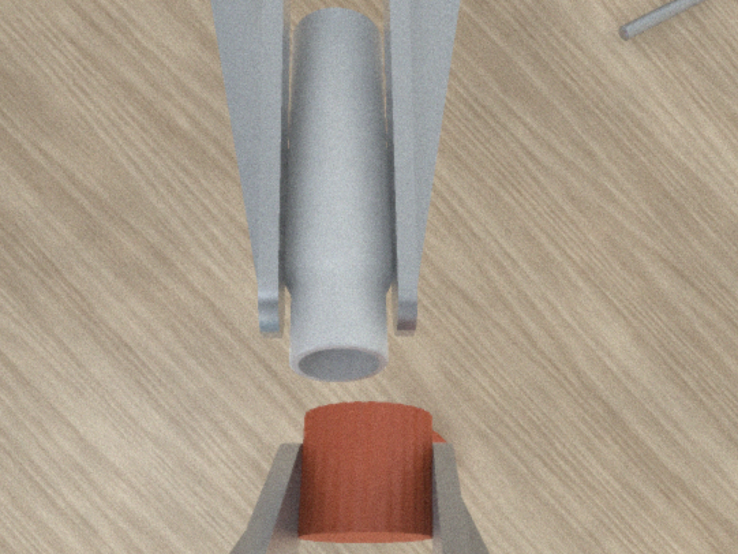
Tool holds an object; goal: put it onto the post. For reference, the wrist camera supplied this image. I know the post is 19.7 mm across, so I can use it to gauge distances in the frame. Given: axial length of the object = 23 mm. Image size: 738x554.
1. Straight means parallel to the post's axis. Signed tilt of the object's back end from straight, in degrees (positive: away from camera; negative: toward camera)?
+6°

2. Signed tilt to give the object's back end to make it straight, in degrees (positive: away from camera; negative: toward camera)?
-6°

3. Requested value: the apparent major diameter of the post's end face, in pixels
99

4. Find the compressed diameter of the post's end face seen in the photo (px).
38

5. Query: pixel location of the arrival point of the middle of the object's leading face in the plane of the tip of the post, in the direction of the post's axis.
[367, 371]

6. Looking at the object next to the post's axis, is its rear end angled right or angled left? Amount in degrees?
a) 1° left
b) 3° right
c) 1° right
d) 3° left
d

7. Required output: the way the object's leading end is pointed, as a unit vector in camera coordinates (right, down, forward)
[-0.01, -0.91, 0.40]

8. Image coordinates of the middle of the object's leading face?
[368, 417]

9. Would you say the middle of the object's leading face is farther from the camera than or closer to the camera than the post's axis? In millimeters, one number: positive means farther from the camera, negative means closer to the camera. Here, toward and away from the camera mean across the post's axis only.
4.0

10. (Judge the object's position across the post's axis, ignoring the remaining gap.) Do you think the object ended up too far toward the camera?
No

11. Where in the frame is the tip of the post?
[339, 364]

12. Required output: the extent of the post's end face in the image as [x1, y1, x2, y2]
[289, 344, 388, 383]

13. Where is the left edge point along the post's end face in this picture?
[289, 366]
